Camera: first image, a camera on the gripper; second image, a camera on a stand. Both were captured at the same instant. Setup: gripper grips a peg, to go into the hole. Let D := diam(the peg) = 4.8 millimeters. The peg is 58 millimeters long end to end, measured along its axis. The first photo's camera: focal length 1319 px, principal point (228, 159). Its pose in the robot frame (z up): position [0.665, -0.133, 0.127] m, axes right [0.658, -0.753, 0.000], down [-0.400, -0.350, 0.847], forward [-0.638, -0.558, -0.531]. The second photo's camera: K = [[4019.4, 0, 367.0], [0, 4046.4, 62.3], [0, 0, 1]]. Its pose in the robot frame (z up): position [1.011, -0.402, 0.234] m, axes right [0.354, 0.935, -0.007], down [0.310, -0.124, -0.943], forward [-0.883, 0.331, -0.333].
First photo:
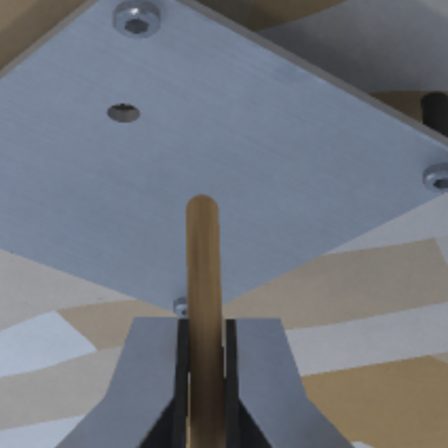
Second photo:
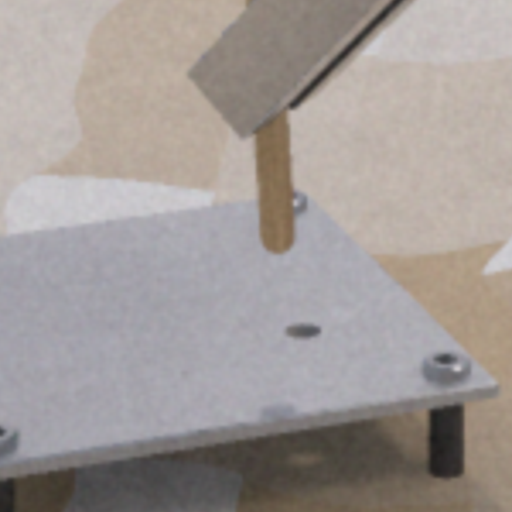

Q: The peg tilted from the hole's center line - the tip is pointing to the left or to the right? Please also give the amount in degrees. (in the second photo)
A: Right, 2°
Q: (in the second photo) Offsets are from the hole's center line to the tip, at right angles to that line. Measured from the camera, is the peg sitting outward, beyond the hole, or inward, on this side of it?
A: Inward
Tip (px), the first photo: (201, 196)
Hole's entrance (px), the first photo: (123, 113)
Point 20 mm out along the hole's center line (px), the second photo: (300, 195)
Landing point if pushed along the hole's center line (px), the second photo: (280, 367)
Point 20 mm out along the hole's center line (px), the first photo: (117, 228)
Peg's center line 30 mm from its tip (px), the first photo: (207, 395)
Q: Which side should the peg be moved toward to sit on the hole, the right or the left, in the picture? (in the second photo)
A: right
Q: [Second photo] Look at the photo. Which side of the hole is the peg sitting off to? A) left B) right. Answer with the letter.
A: A
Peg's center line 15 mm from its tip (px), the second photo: (272, 147)
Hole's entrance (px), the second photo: (302, 331)
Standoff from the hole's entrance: 17 mm
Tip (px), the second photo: (278, 252)
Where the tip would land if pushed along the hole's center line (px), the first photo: (202, 101)
